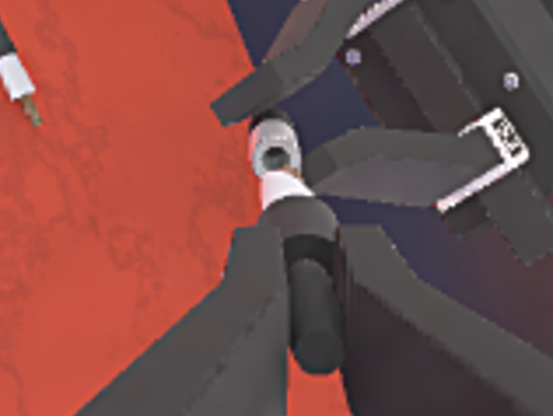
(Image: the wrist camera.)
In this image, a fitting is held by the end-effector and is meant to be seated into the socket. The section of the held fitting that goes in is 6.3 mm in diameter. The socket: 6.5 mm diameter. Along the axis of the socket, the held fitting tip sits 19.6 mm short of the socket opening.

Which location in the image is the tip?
(286, 180)
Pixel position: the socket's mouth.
(275, 160)
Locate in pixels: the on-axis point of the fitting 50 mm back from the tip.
(301, 256)
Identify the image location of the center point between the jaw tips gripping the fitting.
(306, 288)
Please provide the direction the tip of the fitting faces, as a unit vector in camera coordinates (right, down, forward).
[0.01, -0.25, 0.97]
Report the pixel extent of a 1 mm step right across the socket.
4.5
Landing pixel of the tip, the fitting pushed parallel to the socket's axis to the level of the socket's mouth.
(282, 158)
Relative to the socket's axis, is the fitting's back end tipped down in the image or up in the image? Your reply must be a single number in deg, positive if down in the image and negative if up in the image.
0
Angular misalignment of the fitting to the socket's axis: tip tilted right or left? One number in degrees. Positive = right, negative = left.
0
